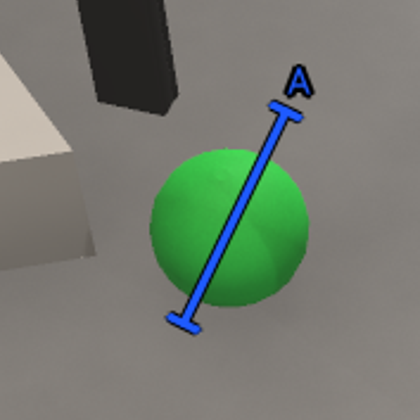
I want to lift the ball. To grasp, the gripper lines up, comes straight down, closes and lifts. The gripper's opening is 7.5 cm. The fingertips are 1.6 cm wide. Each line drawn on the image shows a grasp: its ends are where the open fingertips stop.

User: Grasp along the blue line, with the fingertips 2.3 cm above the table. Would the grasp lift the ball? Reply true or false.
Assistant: true
